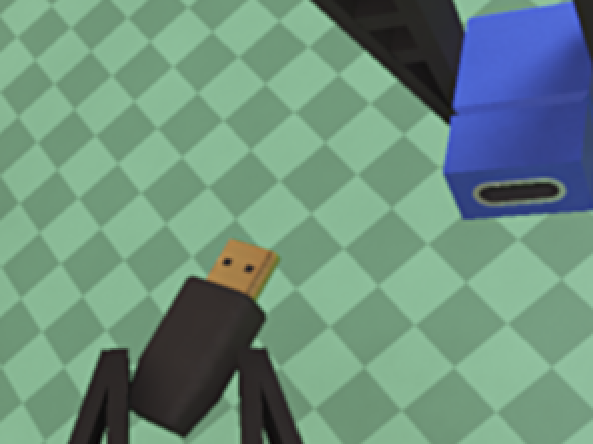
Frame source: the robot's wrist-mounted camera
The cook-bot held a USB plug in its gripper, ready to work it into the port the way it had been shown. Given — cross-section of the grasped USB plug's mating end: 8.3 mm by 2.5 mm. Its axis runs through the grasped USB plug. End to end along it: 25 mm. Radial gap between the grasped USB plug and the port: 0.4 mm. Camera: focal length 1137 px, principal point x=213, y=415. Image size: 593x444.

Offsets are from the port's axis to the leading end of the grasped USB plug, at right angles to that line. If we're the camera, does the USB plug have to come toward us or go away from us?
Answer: toward us
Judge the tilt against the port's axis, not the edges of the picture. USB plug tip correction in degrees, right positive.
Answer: -18
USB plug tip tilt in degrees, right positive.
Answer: 18
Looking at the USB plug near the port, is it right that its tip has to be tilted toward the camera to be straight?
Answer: No
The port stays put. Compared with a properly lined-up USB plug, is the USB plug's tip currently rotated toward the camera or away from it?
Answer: The tip is rotated 11° toward the camera.
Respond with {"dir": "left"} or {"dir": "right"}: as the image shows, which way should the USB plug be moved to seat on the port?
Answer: {"dir": "right"}
